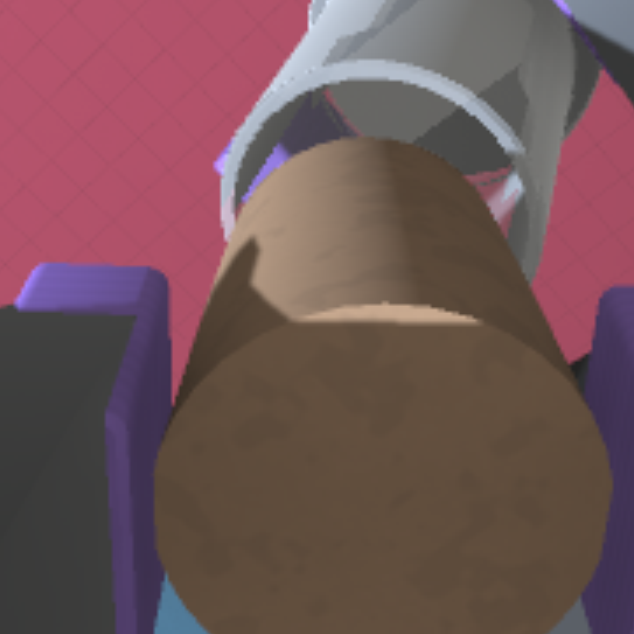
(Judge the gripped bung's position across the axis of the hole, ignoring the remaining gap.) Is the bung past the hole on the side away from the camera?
Yes

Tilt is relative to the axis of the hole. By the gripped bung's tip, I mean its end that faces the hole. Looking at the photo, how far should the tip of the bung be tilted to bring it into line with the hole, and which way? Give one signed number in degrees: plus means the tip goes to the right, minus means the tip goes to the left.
9°

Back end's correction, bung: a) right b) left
b

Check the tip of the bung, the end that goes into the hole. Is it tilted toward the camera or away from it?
Away from it
